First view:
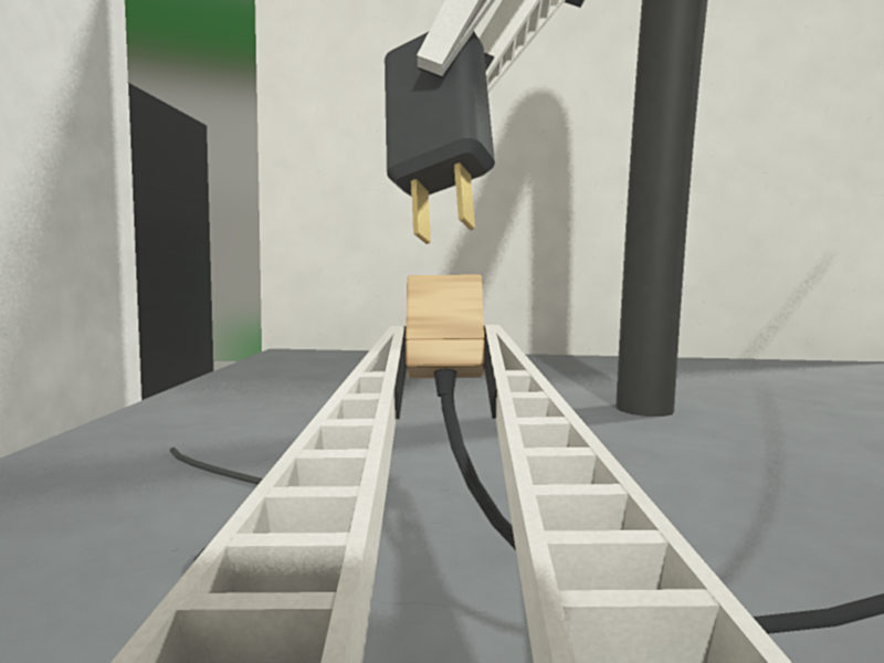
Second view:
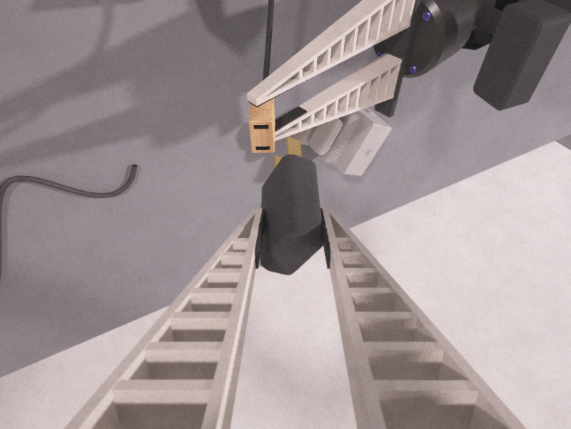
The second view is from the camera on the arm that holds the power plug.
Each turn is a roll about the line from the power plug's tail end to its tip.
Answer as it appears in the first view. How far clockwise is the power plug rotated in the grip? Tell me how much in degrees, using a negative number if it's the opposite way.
-28

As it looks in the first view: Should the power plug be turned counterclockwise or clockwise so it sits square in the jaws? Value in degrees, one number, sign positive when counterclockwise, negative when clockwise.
-28

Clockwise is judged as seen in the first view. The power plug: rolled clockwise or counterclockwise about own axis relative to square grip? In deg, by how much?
counterclockwise, 28°

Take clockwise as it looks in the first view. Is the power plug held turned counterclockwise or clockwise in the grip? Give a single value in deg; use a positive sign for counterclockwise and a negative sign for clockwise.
+28
